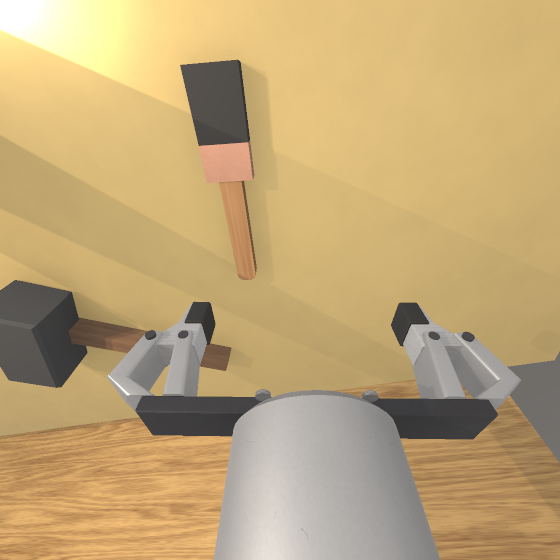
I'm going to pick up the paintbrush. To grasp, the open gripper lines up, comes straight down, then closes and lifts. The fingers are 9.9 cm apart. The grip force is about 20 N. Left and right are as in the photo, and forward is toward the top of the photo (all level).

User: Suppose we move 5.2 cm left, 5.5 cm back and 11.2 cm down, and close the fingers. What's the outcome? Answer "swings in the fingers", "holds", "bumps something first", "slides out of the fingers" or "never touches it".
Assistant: holds

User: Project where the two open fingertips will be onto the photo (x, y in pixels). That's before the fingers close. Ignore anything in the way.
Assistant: (196, 275) and (291, 275)

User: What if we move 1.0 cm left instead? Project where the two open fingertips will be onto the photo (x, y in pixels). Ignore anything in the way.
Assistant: (195, 313) and (375, 314)

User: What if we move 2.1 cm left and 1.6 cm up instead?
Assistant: (164, 336) and (362, 337)

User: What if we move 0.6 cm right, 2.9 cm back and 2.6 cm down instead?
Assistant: (236, 317) and (377, 318)

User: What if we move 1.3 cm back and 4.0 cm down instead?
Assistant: (229, 287) and (369, 287)
